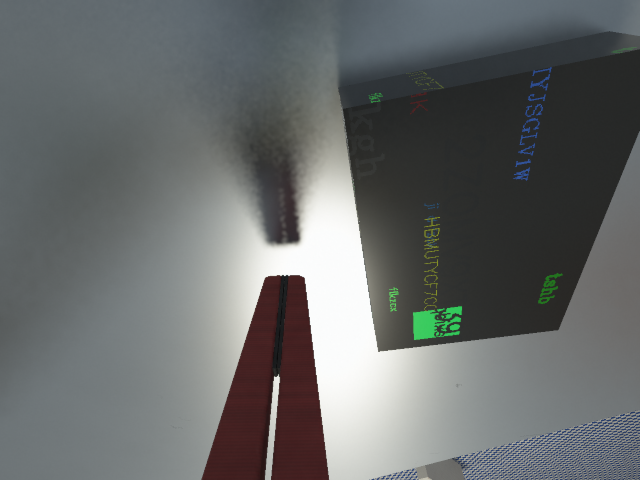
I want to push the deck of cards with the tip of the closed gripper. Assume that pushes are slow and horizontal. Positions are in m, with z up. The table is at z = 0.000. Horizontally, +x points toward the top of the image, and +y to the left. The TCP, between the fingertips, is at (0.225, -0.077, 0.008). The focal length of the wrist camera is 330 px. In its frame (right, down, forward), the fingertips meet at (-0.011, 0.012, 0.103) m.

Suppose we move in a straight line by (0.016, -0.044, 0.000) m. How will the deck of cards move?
It slides along with almost no turn.
